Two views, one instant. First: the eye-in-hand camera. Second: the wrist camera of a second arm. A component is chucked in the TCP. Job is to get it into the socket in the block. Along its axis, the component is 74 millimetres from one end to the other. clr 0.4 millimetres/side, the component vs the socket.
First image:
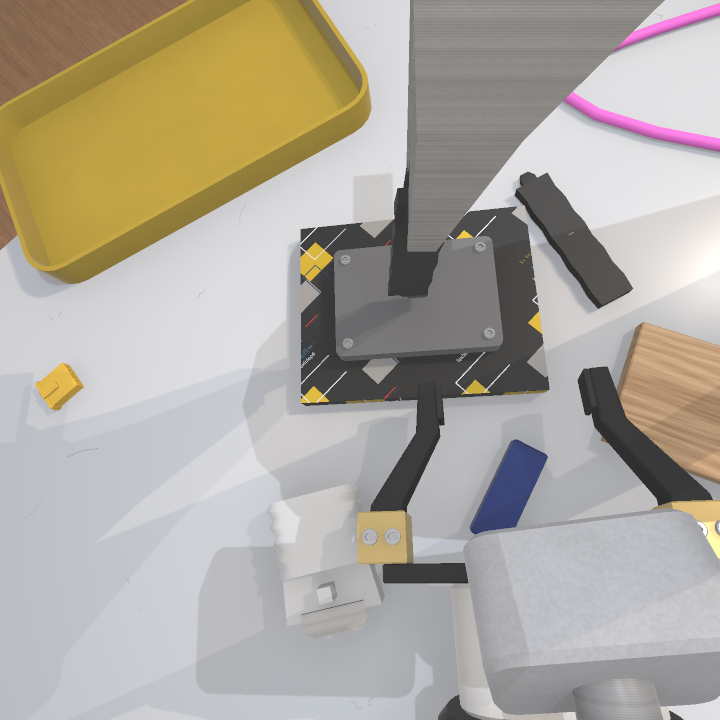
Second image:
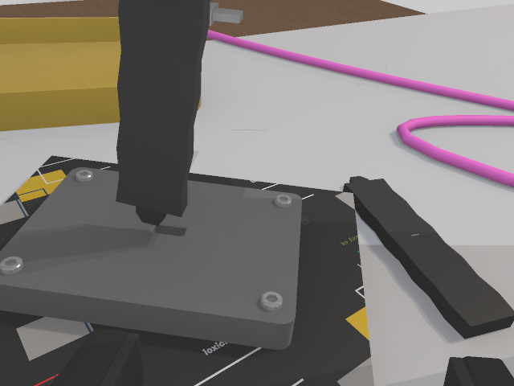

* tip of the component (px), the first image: (406, 295)
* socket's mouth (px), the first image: (416, 293)
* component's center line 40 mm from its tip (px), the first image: (414, 252)
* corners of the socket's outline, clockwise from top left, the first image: (407, 290), (426, 289), (426, 296), (407, 298)
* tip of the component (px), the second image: (150, 222)
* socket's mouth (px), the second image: (169, 229)
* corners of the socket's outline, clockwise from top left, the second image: (155, 223), (186, 227), (183, 235), (151, 231)
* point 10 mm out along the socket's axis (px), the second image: (167, 198)
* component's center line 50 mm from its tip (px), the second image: (164, 26)
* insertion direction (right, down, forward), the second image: [-0.07, 0.83, 0.56]
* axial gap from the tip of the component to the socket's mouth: 3 mm
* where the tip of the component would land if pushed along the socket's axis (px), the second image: (151, 230)
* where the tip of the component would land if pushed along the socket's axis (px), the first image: (406, 297)
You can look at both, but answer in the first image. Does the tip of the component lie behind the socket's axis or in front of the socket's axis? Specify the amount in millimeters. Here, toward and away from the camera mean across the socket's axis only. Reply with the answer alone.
in front, 1 mm
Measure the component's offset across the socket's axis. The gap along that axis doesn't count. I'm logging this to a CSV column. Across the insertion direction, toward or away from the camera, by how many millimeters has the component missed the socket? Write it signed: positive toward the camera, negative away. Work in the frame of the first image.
1
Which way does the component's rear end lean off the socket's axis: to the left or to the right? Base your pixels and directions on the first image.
right
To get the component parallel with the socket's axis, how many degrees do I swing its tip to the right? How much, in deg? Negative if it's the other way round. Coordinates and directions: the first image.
+6
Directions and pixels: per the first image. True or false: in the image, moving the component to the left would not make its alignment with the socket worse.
False
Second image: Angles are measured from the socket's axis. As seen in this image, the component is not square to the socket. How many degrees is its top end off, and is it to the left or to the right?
6 degrees, to the right
